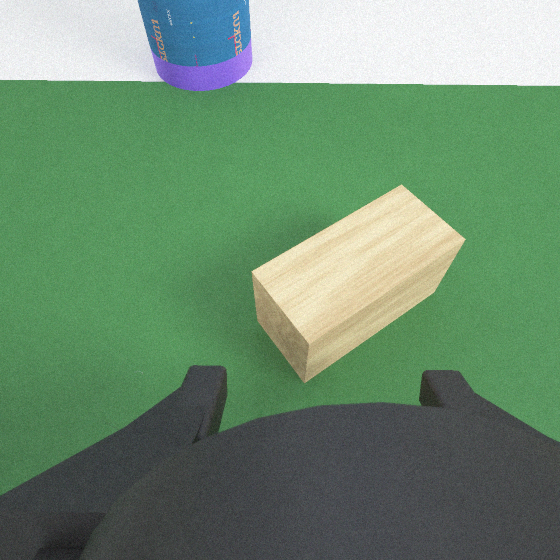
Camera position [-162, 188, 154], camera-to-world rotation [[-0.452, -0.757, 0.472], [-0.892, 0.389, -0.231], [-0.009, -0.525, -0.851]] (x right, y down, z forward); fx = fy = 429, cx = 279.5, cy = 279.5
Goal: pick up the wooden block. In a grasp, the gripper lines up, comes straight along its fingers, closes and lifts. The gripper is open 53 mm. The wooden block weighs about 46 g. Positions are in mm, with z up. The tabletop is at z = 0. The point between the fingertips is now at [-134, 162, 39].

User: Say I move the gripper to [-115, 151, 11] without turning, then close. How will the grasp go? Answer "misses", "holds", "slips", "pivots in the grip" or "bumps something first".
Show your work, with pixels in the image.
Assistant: Open fingertips: [241, 348] and [389, 351]
Their height above the table: 11 mm
Way in: clear.
The fingers overlap it by 15 mm from their tips.
They meet a corner or a slope.
That's too steep for friction to hold.
Answer: slips

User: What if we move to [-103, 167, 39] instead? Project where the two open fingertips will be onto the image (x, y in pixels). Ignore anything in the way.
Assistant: [172, 301] and [345, 304]

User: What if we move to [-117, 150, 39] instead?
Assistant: [241, 314] and [418, 317]
